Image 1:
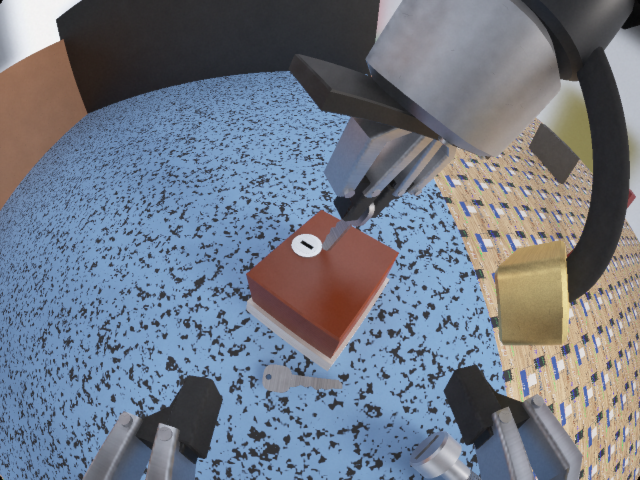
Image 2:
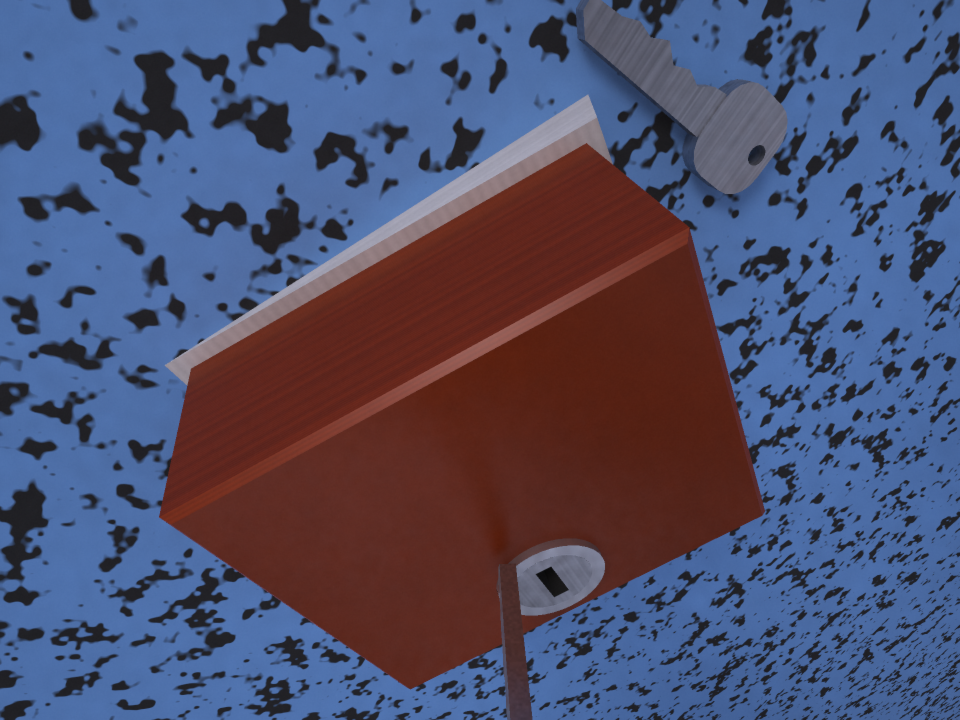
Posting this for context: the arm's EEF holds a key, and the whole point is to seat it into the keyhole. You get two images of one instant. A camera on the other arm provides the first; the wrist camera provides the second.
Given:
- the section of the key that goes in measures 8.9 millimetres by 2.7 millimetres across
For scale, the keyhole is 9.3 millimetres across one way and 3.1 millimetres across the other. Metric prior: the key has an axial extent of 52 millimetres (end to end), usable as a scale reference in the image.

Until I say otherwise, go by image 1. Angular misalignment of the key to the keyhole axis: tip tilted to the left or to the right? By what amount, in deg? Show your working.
Tip at (323, 247)
20 mm back along its center line: (337, 230)
If it were straight, that would be at (327, 224)
The difference has a component of 10.9 px to the right
At about 1.69 px/mm, that's 10.9 / 1.69 = 6.4 mm
Its back end leans asin(6.4 / 20) = 19° that way, so its tip points to the left
So: 19 degrees left

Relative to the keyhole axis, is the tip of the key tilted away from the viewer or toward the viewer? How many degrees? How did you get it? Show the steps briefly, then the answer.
Tip at (323, 247)
20 mm back along its center line: (337, 230)
If it were straight, that would be at (327, 224)
The difference has a component of 2.5 px toward the viewer
At about 1.17 px/mm, that's 2.5 / 1.17 = 2.1 mm
Its back end leans asin(2.1 / 20) = 6° that way, so its tip points away from the viewer
So: 6 degrees away

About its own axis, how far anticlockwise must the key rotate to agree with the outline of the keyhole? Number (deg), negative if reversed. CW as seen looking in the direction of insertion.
+27

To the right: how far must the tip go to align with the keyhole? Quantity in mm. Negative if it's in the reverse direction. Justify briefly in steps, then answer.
Tip at (323, 247), keyhole at (306, 244)
Gap along the axis ≈ 0.8 mm
Pushed straight in, it lands at (323, 247)
Its miss has a component of 17.1 px to the right
Scale that way ≈ 1.54 px/mm
Offset = 17.1 / 1.54 = 11.1 mm
So: -11.1

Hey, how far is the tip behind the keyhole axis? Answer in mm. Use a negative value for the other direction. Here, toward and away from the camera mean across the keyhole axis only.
-0.6

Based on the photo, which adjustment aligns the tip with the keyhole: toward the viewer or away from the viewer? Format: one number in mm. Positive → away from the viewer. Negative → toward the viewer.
+0.6
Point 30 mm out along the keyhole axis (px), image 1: (310, 209)
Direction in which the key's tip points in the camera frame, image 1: [-0.40, 0.52, 0.75]
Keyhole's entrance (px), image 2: (552, 582)
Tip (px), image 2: (506, 573)
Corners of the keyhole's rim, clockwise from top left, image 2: (535, 574), (551, 566), (569, 589), (554, 597)
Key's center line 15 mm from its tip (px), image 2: (512, 642)
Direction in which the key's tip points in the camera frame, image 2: [-0.02, -0.37, 0.93]
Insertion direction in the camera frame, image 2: [-0.23, -0.58, 0.78]
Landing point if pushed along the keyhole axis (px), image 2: (505, 569)

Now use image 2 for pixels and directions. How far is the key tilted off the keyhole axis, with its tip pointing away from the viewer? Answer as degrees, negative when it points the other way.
+18

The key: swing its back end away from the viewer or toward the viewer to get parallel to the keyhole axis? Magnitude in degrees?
18 degrees away

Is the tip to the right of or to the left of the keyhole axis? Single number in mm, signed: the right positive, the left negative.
-7.1

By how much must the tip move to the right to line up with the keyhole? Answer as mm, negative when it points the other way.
+7.1
